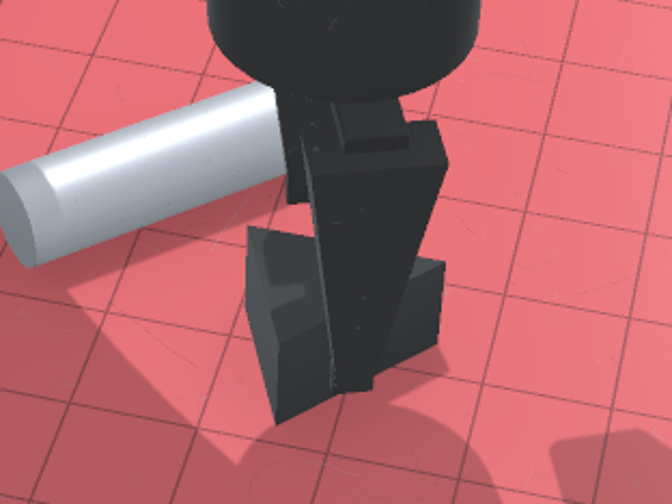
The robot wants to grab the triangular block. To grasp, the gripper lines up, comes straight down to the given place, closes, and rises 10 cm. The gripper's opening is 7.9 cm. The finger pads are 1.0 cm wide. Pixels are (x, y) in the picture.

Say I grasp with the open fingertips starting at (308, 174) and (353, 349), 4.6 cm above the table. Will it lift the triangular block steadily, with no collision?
No.
